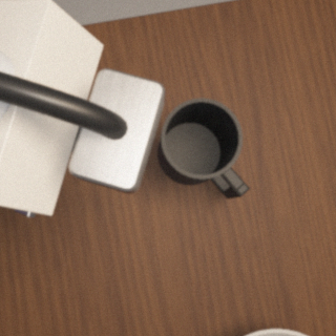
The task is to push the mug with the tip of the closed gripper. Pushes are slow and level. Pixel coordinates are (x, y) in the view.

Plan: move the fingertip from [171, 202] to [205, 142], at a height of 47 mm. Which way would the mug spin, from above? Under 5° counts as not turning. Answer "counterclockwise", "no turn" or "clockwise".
no turn
